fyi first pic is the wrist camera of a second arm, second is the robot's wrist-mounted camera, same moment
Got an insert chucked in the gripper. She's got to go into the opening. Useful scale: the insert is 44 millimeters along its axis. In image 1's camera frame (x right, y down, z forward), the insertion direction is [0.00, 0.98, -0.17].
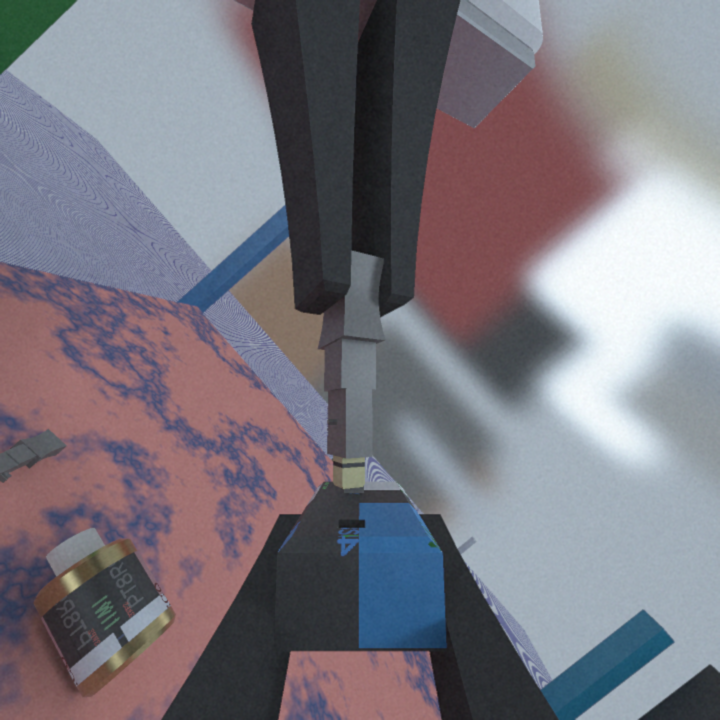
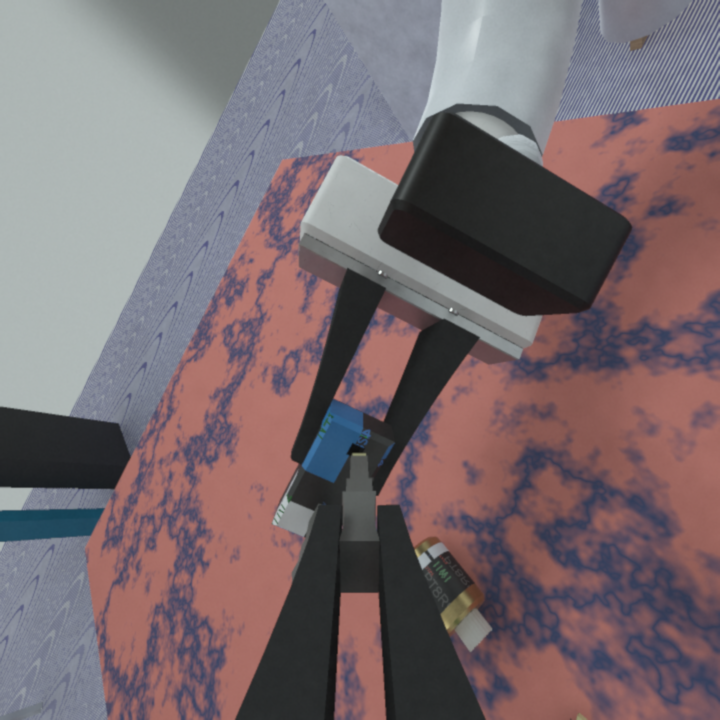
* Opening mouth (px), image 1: x=351, y=523
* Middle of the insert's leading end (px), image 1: x=348, y=485
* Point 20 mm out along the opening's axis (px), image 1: x=352, y=417
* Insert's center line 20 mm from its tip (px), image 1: x=349, y=380
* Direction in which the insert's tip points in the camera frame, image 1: [0.00, 0.98, -0.17]
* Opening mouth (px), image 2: x=355, y=451
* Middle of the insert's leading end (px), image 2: x=359, y=458
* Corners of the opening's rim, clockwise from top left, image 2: x=352, y=442, x=365, y=448, x=358, y=459, x=346, y=454
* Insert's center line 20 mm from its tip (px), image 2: x=359, y=496
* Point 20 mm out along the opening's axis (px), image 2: x=355, y=484
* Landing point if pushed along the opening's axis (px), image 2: x=359, y=448
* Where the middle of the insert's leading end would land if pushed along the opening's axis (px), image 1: x=348, y=526
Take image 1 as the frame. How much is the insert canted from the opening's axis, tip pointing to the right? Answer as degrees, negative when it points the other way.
0.0
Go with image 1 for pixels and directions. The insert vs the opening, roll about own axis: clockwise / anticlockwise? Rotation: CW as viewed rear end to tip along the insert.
Anticlockwise
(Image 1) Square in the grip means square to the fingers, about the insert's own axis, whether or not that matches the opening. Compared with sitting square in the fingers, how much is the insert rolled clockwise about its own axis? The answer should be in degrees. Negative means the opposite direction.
0.0
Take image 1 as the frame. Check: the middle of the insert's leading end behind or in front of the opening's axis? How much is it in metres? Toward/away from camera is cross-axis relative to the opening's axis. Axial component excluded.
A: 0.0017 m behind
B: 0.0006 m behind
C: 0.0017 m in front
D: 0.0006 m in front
C
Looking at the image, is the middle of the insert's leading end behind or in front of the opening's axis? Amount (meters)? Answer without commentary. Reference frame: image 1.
0.0017 m in front
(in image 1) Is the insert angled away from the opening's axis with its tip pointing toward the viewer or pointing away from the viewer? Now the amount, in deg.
0.0°
